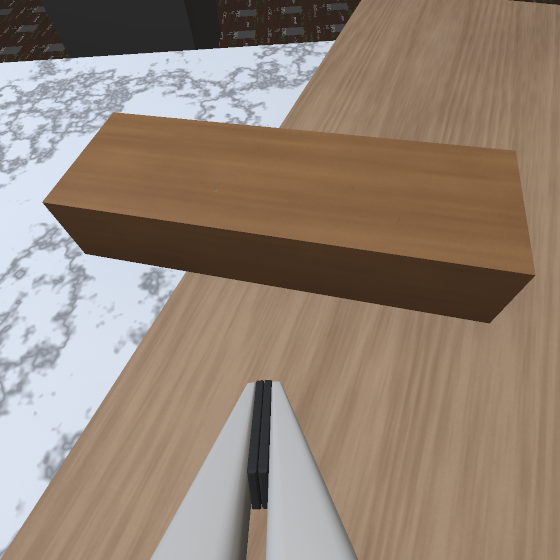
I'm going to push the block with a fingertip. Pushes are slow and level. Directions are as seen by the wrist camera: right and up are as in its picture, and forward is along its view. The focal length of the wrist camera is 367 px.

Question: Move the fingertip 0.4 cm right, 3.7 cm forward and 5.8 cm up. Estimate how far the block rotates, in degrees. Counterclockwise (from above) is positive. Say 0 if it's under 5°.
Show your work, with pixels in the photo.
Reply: The push goes from (265, 395) to (279, 228).
In the photo, it goes mostly up.
The center of mass is at (281, 206). Projected to the push's height, it's at (282, 219).
The push's line passes through the center of mass.
Pushing up, through the center of mass, slides it with almost no turn.
Answer: 0
